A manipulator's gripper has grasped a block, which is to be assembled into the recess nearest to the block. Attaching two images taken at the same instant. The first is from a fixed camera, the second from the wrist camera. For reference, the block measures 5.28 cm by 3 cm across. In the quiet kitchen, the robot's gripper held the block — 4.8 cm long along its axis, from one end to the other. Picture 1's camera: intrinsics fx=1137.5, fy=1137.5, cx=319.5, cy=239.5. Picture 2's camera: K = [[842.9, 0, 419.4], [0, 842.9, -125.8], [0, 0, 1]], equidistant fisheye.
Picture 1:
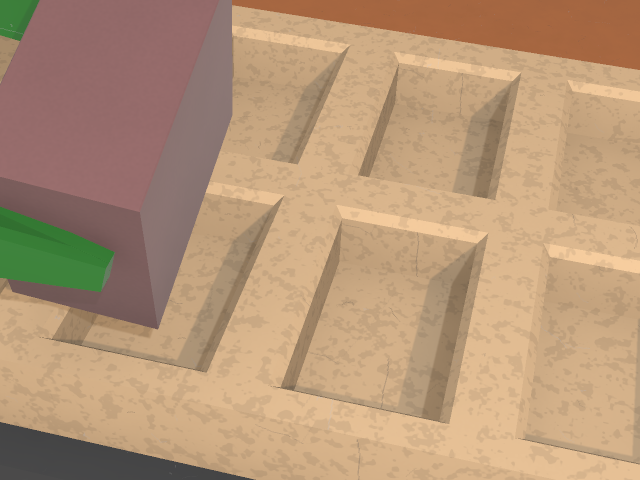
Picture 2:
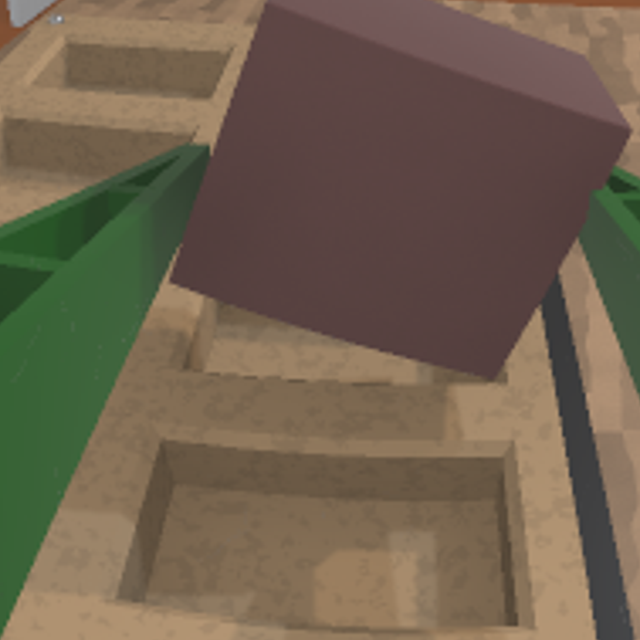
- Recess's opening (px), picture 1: (170,260)
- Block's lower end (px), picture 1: (127,199)
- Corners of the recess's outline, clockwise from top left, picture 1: (145,174), (273,198), (200,363), (50,331)
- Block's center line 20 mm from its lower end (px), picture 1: (119,148)
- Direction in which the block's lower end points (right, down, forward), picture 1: [-0.06, 0.46, 0.88]
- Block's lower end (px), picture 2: (338,283)
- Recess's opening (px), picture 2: (342,313)
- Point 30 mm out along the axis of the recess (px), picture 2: (336,185)
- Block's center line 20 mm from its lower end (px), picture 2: (381,189)
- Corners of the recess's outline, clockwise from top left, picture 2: (214,252), (484,261), (495,376), (180,361)
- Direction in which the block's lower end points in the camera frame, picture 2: [-0.37, 0.92, 0.12]
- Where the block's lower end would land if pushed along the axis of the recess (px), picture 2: (341,344)
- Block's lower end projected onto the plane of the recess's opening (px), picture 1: (132,254)
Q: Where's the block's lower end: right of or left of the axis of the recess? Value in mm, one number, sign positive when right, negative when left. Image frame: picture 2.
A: -0.4
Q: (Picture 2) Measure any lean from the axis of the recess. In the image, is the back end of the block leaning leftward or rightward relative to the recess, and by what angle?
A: Rightward, 21°
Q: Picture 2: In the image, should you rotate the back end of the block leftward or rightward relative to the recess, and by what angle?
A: Leftward, 21°
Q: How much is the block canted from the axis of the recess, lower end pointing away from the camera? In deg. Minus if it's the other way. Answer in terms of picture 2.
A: -5
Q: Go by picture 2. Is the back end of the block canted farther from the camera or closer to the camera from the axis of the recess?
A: Farther
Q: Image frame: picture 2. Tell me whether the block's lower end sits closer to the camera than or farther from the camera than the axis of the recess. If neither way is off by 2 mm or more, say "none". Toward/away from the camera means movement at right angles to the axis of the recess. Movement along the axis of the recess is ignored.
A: Closer
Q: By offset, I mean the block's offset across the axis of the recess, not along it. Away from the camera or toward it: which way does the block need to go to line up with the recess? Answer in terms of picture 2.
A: away
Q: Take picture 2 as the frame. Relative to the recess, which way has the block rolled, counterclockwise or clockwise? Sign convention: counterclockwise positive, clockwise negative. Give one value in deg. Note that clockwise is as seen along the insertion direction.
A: 1
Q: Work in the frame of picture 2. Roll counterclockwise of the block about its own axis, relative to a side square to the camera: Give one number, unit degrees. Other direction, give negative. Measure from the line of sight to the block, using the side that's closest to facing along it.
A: 11
